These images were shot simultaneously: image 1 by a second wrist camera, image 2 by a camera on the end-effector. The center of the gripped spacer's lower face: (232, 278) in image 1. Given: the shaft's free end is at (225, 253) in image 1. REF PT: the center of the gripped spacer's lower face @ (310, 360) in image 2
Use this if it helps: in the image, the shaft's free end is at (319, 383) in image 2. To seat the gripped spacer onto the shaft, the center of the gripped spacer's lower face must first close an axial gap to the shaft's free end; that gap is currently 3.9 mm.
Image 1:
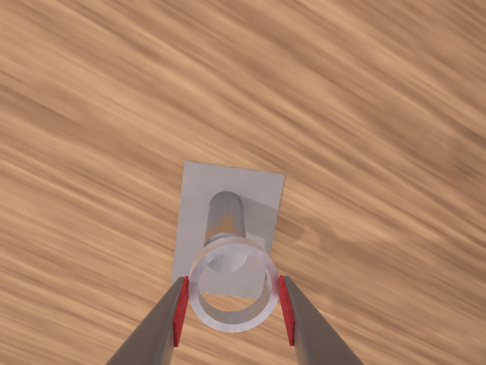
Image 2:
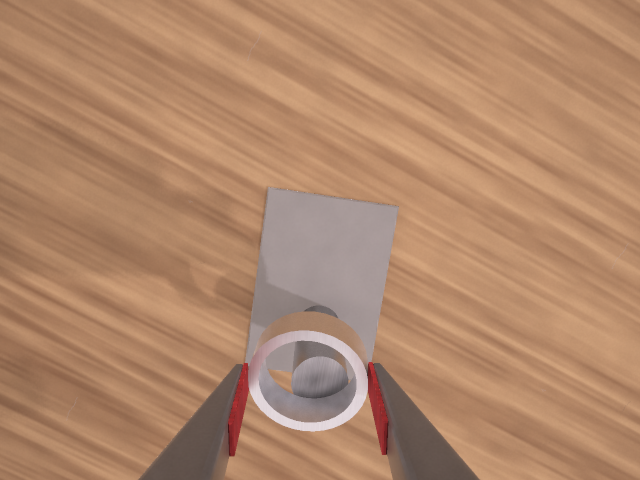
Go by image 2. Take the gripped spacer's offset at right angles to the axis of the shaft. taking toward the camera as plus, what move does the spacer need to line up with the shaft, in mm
-10 mm

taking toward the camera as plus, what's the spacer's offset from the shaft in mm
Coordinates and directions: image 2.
+10 mm

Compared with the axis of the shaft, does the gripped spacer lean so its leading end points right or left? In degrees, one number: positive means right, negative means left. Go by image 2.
5

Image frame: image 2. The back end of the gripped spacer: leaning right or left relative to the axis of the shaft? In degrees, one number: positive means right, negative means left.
-5

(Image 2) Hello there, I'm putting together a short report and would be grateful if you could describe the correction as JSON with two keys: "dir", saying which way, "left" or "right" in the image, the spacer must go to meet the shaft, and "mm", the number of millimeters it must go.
{"dir": "right", "mm": 3}

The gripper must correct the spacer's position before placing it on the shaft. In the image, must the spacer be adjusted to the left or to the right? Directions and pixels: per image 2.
To the right

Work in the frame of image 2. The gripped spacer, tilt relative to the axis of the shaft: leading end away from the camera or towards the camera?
towards

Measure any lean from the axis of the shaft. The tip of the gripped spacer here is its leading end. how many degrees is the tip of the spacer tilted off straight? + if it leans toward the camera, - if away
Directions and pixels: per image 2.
+11°
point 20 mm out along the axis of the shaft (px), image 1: (224, 278)
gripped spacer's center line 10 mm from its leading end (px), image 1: (234, 287)
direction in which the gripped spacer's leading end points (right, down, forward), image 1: [-0.12, -0.11, 0.99]
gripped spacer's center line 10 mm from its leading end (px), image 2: (307, 379)
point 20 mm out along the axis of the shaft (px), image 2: (320, 414)
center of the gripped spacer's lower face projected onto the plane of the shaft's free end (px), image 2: (310, 355)
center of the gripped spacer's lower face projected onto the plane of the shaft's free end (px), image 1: (232, 273)
